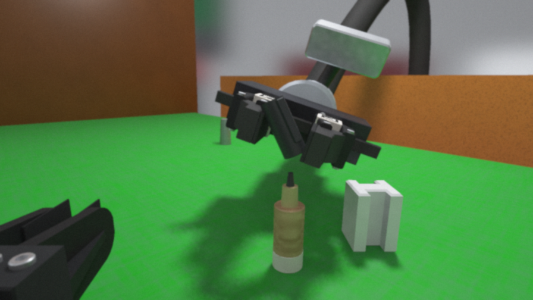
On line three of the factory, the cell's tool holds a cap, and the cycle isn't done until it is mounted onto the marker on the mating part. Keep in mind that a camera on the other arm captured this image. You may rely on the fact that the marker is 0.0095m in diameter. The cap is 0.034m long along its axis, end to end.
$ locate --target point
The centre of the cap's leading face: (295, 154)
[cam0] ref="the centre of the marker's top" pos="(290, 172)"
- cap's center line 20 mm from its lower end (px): (281, 122)
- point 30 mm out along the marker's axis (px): (292, 117)
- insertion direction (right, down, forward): [-0.01, 0.97, 0.23]
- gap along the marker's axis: 7.7 mm
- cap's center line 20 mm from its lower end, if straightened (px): (297, 119)
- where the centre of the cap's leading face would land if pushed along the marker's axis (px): (295, 166)
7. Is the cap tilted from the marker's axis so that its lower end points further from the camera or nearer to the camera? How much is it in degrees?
4° nearer
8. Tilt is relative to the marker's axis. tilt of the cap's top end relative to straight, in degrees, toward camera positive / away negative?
-4°
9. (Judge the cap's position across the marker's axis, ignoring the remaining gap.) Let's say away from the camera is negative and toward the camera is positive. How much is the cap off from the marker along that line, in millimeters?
-11.8 mm
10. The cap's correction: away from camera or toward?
Toward the camera.
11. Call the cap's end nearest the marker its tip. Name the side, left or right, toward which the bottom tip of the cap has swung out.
right
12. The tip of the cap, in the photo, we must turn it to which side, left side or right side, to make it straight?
left
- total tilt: 27°
